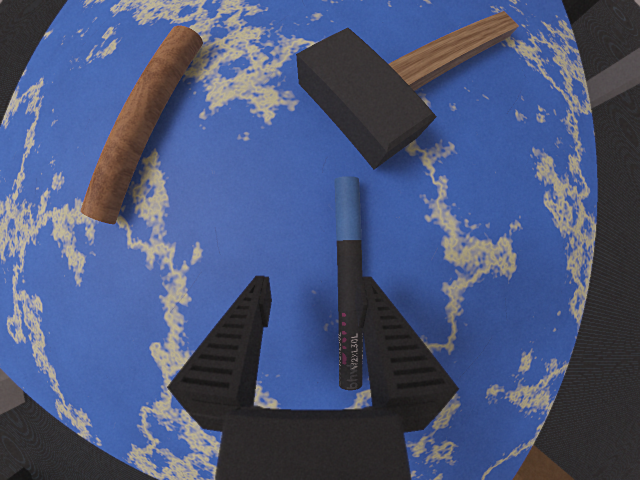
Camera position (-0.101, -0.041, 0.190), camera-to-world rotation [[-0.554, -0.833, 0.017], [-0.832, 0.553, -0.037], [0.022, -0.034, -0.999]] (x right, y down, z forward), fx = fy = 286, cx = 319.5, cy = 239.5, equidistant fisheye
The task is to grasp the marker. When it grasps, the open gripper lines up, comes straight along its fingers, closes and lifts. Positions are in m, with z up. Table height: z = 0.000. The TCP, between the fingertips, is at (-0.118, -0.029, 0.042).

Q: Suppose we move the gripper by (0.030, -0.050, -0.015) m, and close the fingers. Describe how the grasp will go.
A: The fingers miss it, and close on air.

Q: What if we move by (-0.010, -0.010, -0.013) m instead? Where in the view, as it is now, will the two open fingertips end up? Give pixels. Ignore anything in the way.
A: (298, 291) and (376, 291)

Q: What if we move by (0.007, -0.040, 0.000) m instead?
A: (325, 235) and (408, 236)

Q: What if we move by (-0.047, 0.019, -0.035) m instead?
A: (295, 353) and (362, 352)

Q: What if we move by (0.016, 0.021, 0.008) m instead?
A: (218, 286) and (305, 289)
